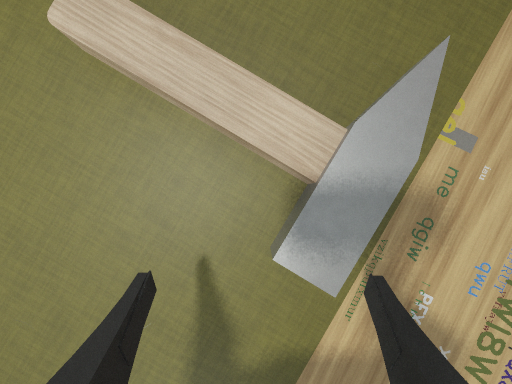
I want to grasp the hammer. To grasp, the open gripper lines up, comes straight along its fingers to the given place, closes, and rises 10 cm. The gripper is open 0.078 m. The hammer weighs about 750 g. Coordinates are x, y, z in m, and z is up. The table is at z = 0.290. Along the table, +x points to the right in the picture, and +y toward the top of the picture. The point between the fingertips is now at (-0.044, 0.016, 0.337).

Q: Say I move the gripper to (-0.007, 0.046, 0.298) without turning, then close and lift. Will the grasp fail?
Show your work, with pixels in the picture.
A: Open fingertips: (257, 197) and (413, 199)
Their height above the table: 0.008 m
Way in: clear.
The fingers overlap it by 0.032 m from their tips.
Width at the pads: 0.049 m
Once gripped, the pads press on it head-on.
Weight: about 750 g
Center of mass: (339, 174)
The pads can hold that.
Answer: No
